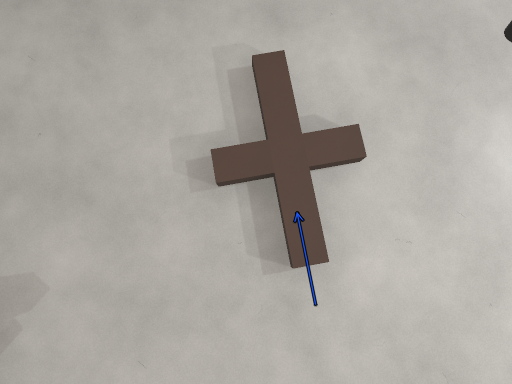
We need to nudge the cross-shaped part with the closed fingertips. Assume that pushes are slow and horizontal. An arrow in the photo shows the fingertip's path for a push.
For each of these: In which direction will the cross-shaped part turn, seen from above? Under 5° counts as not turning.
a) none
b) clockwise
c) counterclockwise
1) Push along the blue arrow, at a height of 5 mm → a
